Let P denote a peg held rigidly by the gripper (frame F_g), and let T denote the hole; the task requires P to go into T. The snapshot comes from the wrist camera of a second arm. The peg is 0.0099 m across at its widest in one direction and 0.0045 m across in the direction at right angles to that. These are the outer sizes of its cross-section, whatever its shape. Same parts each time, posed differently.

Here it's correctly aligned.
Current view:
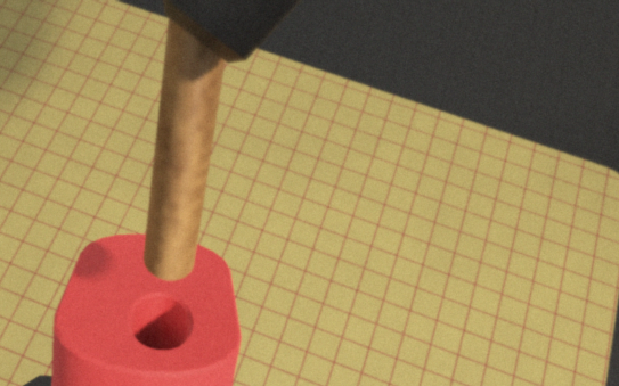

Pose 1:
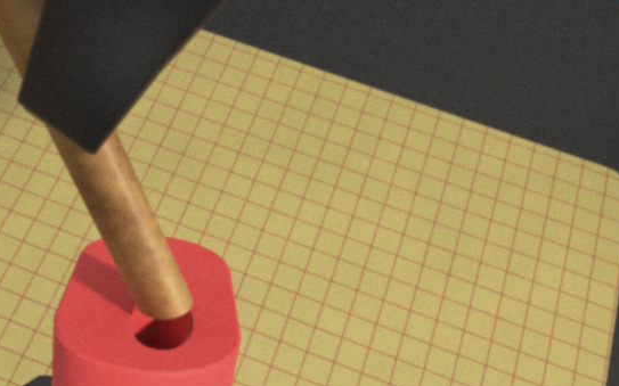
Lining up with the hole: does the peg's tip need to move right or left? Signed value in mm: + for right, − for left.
0
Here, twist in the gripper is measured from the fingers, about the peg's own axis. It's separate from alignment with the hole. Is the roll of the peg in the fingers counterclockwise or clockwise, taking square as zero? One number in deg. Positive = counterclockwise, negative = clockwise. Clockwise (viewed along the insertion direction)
26
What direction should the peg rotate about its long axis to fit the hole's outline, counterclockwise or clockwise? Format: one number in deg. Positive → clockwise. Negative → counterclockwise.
26
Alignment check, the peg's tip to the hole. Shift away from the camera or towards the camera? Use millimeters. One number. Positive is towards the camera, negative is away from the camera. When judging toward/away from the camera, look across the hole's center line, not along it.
0
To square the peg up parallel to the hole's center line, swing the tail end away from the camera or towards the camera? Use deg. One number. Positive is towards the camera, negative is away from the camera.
2
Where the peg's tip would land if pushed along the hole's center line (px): (161, 318)

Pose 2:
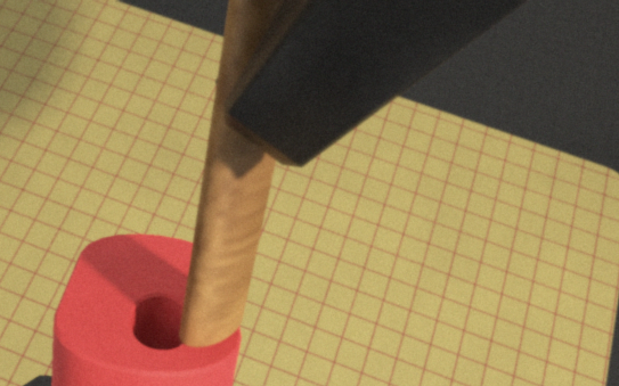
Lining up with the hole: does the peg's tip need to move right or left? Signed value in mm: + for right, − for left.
-5
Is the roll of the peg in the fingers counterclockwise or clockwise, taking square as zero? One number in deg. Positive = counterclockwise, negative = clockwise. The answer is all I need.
-28
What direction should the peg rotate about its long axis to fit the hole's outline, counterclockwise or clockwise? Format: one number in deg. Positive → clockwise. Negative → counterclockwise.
-28
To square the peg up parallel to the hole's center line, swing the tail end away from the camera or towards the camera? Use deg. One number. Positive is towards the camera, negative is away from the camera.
-2
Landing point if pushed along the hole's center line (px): (211, 326)

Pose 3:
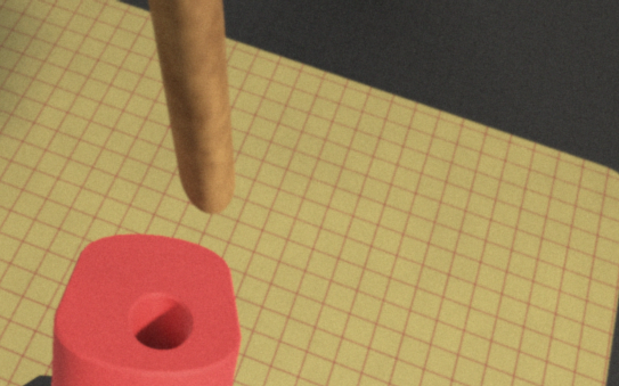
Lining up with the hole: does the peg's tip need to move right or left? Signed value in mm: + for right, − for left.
-2
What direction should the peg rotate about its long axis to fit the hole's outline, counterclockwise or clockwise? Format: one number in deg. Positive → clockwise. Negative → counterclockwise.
8
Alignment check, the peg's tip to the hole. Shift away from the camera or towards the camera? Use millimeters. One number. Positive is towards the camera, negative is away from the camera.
1
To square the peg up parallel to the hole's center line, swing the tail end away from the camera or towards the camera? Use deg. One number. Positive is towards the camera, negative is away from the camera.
-30
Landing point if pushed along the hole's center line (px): (184, 318)

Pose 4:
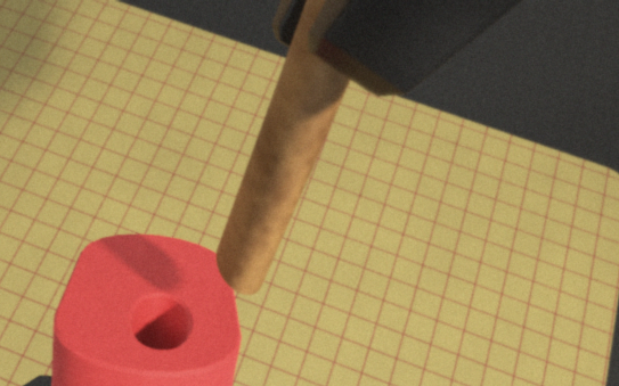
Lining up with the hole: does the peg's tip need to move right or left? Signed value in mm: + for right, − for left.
-6
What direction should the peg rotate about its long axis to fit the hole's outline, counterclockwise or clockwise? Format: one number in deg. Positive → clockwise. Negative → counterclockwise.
1
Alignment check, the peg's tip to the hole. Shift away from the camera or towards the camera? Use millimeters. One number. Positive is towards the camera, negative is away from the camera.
2
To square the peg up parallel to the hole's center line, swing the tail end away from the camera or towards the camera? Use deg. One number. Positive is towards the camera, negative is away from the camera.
-7
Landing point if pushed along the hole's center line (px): (229, 319)

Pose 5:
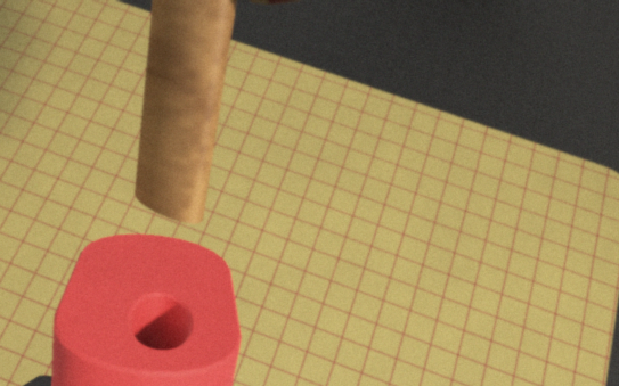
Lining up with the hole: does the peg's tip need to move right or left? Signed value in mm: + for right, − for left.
1
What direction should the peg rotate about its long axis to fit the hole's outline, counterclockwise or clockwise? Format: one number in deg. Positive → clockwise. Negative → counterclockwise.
31
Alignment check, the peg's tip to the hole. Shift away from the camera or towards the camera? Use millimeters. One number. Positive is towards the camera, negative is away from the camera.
4
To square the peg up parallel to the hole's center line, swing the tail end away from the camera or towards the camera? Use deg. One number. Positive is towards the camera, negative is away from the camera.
0
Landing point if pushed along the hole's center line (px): (155, 300)

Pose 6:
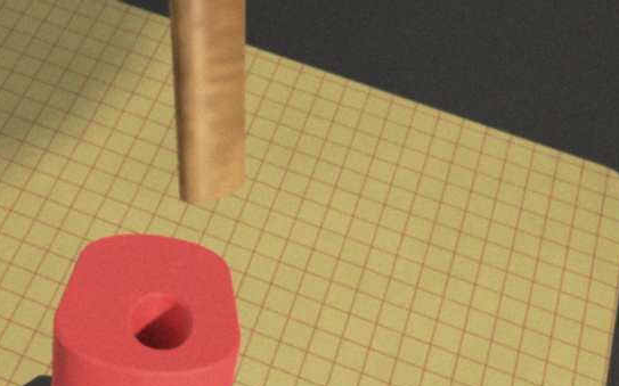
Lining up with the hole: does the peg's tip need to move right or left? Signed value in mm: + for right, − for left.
-3
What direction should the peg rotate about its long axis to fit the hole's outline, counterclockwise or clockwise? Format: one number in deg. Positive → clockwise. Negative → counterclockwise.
-22
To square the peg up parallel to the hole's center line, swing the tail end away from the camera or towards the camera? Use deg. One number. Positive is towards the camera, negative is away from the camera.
2
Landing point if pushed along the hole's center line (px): (192, 322)

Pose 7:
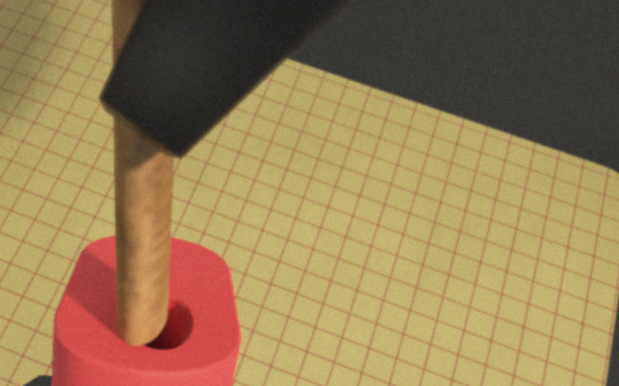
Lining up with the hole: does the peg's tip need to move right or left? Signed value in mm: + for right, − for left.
2
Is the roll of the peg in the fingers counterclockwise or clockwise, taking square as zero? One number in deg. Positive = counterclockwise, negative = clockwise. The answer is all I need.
-4
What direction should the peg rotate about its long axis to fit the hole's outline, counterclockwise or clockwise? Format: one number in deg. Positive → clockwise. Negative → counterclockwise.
-4
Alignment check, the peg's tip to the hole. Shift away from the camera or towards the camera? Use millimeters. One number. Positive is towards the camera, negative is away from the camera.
-1
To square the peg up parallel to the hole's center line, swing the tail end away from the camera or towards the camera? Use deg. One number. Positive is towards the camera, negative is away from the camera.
-5
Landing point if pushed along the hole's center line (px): (141, 320)
